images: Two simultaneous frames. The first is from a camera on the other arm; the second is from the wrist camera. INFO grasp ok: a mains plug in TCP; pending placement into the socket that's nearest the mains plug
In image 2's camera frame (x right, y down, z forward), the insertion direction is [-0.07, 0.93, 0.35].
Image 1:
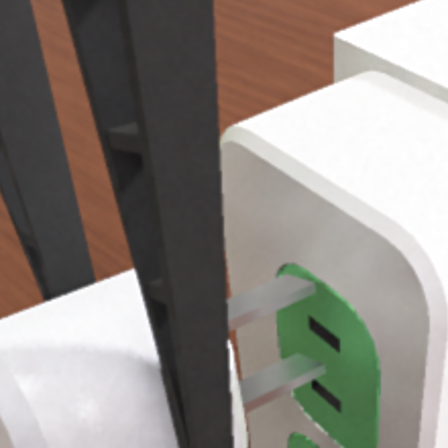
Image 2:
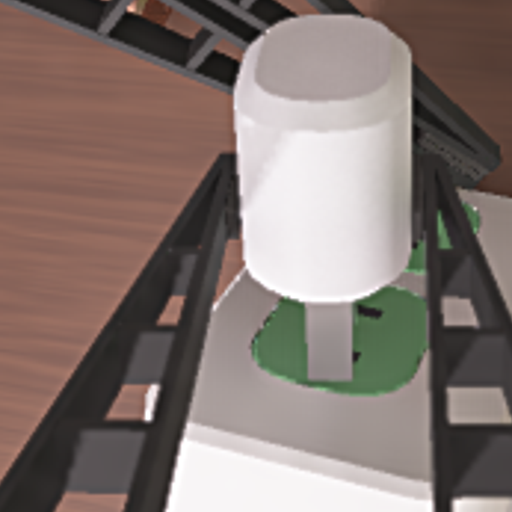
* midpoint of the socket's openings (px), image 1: (325, 365)
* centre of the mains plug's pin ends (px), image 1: (308, 323)
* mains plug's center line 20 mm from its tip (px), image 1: (196, 375)
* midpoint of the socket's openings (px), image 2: (347, 330)
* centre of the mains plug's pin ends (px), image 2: (333, 350)
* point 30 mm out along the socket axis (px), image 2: (360, 156)
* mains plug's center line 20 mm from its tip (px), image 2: (330, 237)
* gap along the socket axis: 2.5 mm
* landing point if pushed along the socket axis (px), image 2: (332, 364)
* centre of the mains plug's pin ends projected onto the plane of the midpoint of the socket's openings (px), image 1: (321, 316)

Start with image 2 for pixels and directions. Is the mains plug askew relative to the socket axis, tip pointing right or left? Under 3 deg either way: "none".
right

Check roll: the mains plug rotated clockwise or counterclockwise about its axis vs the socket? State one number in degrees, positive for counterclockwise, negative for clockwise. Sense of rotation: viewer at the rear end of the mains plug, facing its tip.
15

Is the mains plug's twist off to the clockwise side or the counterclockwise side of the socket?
counterclockwise

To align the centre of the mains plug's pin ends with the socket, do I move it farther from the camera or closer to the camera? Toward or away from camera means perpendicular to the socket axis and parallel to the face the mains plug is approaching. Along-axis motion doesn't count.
farther

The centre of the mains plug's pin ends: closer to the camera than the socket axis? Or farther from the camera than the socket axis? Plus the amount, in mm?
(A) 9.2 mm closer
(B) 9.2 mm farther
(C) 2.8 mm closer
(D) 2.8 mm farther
A

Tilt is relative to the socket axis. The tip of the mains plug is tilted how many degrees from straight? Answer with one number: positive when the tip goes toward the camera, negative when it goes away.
-5°

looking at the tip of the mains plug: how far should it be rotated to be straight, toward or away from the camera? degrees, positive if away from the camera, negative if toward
-5°

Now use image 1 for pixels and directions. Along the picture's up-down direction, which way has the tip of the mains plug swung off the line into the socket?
Downward

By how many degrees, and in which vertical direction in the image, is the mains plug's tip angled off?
2° down
